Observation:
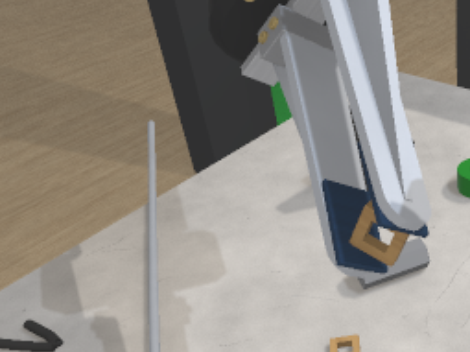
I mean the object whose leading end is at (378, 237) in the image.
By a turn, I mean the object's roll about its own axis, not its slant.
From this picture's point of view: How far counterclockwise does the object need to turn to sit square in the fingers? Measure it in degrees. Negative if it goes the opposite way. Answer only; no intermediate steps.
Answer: -18

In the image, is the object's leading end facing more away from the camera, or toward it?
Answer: toward

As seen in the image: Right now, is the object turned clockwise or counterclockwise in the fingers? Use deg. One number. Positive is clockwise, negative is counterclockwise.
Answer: -18
